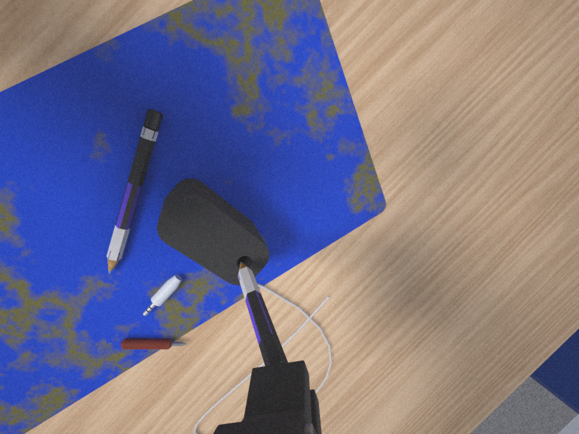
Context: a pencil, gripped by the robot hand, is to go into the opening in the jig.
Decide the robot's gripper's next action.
Swing the pencil's tail end 3° to the near side, pivoting on its leading end. Shift the pencil 2.0 mm right and 1.2 mm to the far side. Then slide it straight in.
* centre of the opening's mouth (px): (244, 262)
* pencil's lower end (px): (241, 262)
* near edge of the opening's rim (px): (242, 256)
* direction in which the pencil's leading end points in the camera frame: [-0.32, -0.37, 0.87]
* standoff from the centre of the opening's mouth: 0.2 mm
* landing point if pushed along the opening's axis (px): (241, 262)
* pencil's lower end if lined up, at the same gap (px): (244, 262)
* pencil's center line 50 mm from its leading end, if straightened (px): (257, 308)
